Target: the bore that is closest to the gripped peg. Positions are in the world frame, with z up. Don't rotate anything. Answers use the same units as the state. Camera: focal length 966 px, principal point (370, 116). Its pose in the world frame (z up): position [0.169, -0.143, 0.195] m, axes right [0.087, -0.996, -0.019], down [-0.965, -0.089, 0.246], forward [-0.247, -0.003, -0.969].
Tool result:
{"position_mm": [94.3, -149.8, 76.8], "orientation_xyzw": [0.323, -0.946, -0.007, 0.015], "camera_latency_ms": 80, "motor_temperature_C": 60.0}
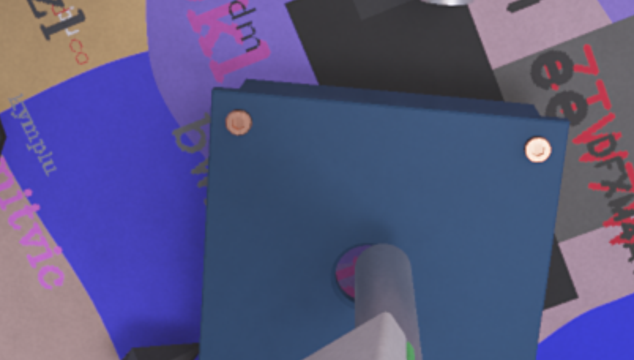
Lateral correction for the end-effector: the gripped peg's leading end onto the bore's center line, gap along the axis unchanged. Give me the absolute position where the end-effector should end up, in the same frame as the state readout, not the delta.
[88.4, -147.3, 76.8]
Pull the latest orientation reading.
[0.323, -0.946, -0.007, 0.015]
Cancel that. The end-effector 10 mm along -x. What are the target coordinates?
[84.3, -149.8, 76.8]
